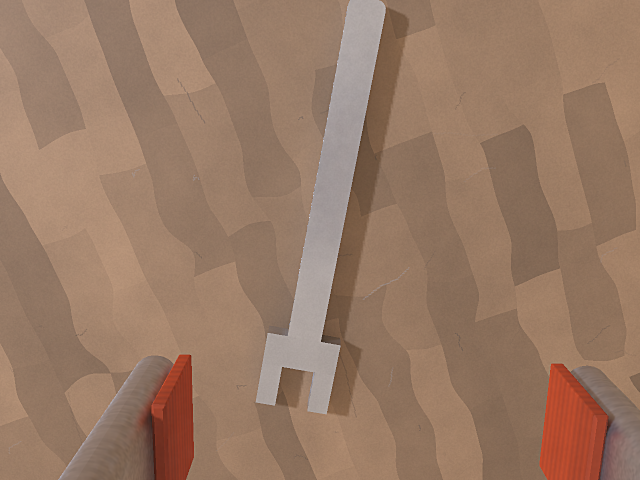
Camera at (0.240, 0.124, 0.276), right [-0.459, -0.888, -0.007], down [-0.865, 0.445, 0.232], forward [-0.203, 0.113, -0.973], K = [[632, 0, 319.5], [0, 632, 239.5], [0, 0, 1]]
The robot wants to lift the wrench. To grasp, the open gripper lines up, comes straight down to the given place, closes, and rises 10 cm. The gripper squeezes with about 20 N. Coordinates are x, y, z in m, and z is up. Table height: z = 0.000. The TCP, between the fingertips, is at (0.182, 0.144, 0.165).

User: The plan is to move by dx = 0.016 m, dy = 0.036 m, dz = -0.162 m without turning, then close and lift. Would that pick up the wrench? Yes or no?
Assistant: No

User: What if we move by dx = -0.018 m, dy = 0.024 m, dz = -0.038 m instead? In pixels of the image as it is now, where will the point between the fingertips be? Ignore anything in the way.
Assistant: (307, 432)
